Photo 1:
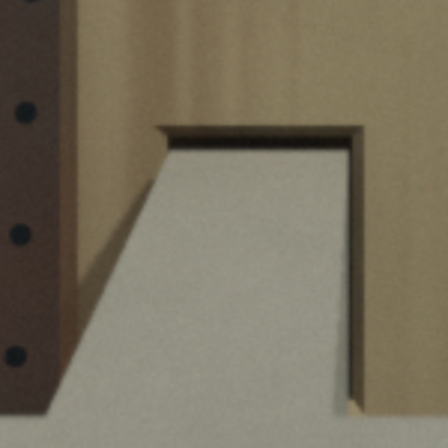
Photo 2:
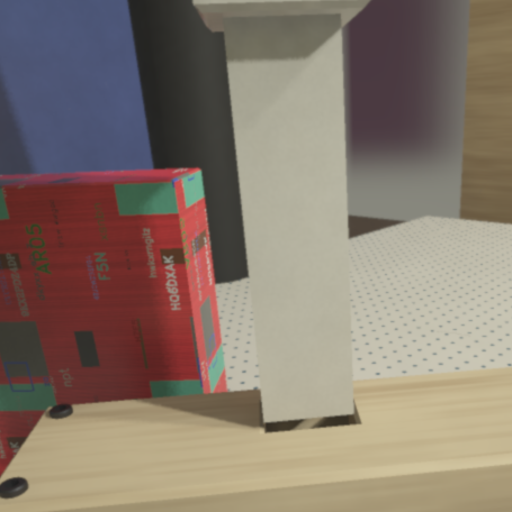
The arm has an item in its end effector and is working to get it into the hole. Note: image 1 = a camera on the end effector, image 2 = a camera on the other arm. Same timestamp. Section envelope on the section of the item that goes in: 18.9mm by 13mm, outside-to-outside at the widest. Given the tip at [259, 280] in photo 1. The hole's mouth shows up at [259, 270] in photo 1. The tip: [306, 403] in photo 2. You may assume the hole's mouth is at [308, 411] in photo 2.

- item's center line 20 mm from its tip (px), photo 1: [243, 358]
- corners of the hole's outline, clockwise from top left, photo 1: [165, 137], [352, 137], [352, 403], [165, 403]
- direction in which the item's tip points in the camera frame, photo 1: [0.00, -0.01, 1.00]
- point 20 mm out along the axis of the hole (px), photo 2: [303, 326]
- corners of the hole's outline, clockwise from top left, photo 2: [263, 400], [347, 393], [357, 422], [264, 431]
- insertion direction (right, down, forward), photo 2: [0.04, 0.92, 0.40]
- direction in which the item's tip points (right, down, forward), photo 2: [0.04, 0.92, 0.40]
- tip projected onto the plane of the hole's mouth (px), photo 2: [307, 411]
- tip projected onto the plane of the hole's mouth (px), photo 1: [260, 273]

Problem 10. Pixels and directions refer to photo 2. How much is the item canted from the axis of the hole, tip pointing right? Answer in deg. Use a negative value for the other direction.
0

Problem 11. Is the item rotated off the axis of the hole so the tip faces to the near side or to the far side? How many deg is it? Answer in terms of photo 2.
0 degrees

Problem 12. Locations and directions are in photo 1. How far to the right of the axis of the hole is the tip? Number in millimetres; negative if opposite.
0.1
